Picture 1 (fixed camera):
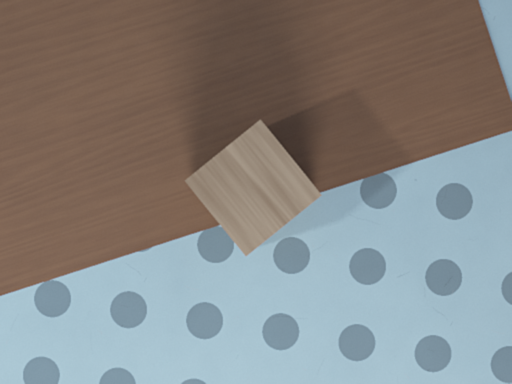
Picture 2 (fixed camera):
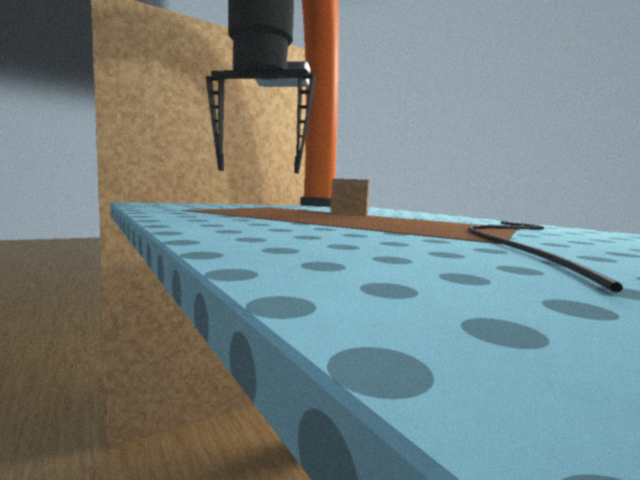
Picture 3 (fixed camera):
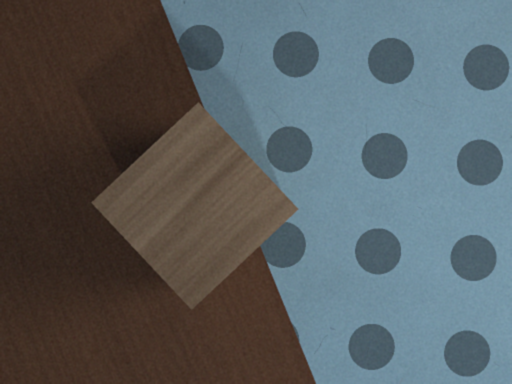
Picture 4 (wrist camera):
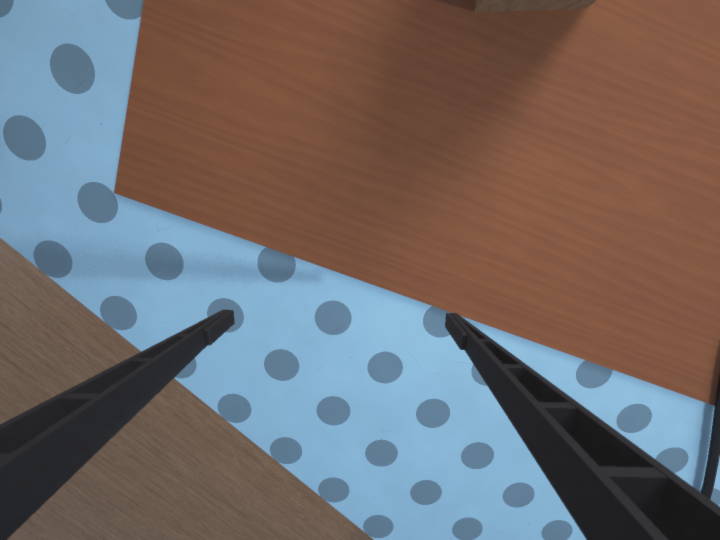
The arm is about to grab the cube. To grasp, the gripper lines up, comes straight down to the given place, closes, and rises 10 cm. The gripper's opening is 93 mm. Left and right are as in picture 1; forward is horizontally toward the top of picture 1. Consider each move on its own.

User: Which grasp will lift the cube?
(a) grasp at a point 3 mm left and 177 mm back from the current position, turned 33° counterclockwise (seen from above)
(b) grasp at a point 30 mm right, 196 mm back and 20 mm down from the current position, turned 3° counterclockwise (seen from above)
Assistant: (b)

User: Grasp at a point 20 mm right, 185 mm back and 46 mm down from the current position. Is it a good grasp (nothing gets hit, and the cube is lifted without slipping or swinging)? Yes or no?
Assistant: Yes

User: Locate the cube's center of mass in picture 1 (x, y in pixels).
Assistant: [253, 188]

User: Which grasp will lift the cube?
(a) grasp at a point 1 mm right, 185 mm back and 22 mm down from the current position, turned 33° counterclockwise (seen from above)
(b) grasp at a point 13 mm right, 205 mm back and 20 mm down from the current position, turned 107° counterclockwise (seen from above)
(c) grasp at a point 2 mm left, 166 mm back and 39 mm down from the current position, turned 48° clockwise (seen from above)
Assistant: (b)

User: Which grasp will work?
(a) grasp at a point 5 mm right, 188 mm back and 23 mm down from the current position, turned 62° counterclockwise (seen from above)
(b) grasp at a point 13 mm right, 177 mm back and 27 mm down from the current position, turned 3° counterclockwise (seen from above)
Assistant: (b)

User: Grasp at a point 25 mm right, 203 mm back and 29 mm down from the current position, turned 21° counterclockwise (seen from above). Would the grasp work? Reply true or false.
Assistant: true

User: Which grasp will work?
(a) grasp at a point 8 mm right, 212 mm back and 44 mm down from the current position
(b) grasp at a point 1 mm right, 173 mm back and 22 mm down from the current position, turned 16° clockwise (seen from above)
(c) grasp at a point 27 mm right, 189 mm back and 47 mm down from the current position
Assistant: (c)

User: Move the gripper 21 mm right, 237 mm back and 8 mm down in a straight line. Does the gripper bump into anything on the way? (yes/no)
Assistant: yes

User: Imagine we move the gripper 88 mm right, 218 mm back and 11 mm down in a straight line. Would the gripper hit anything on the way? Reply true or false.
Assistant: true

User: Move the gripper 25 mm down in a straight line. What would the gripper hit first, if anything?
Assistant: Nothing
